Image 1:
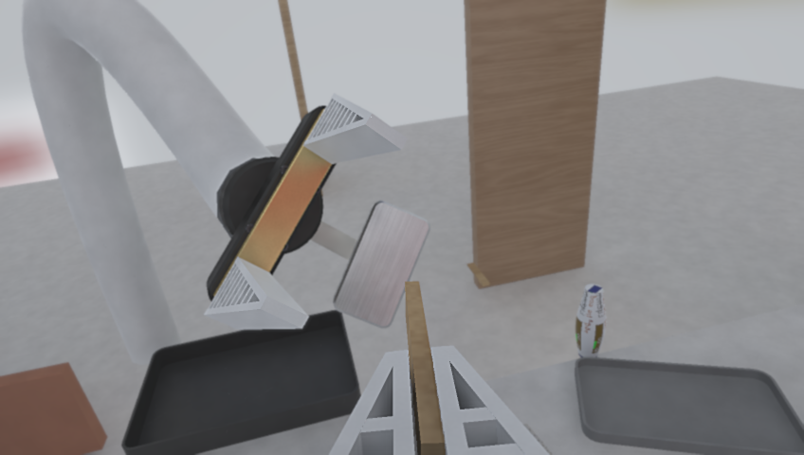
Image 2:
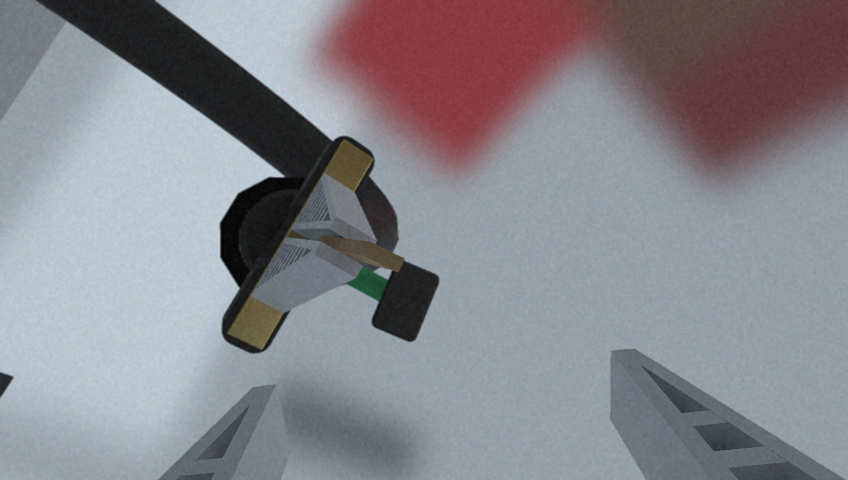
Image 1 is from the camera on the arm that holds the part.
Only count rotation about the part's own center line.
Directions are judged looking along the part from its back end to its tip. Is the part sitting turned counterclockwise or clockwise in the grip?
Clockwise
